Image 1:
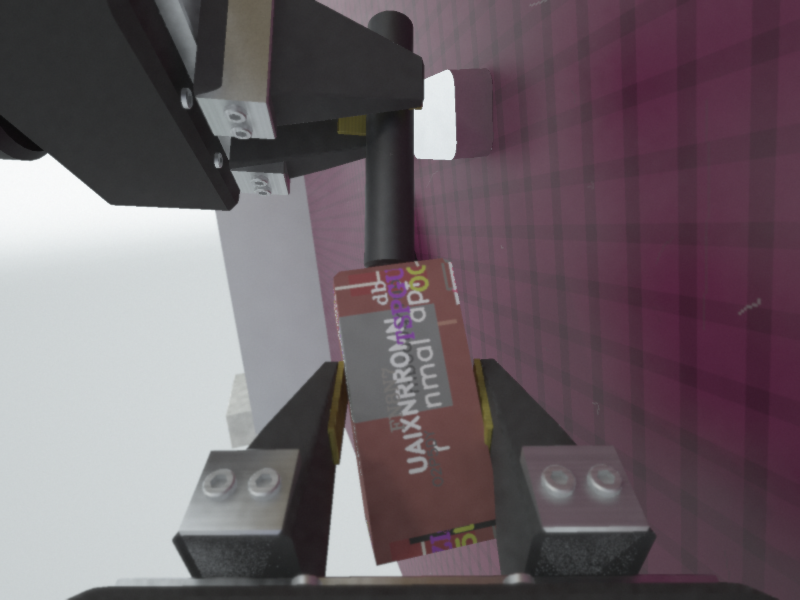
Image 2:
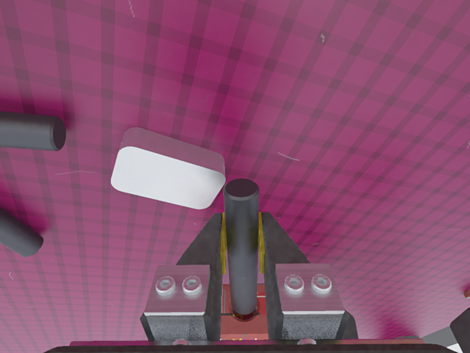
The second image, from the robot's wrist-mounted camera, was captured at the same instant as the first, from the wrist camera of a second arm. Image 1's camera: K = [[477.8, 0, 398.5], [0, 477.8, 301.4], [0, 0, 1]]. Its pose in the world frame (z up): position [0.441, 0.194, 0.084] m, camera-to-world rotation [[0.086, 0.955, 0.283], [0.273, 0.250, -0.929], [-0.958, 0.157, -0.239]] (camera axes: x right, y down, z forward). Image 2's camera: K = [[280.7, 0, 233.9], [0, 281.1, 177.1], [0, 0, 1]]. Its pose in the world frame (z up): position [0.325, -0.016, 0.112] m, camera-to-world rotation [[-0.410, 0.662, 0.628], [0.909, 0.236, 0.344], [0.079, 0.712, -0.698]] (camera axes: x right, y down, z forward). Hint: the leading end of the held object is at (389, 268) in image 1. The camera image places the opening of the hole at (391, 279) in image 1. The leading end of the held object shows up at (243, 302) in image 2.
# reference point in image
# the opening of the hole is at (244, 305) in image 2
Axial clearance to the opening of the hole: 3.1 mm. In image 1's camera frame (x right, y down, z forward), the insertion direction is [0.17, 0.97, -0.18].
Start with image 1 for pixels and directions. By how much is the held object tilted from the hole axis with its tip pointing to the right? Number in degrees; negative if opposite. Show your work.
Tip at (389, 268)
50 mm back along its center line: (390, 114)
If it were straight, that would be at (363, 115)
The difference has a component of 27.0 px to the right
At about 3.2 px/mm, that's 27.0 / 3.2 = 8.4 mm
Its rear end leans asin(8.4 / 50) = 10° that way, so its tip points to the left
=> -10

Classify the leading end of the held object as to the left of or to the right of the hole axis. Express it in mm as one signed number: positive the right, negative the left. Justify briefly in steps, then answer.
Tip at (389, 268), hole at (391, 279)
Gap along the axis ≈ 3.1 mm
Pushed straight in, it lands at (391, 279)
Its miss has a component of 0.1 px to the left
Scale that way ≈ 3.42 px/mm
Offset = 0.1 / 3.42 = 0.0 mm
=> 0.0
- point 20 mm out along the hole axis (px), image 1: (380, 215)
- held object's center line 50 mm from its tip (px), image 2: (242, 241)
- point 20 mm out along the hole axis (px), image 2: (242, 289)
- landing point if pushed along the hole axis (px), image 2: (244, 305)
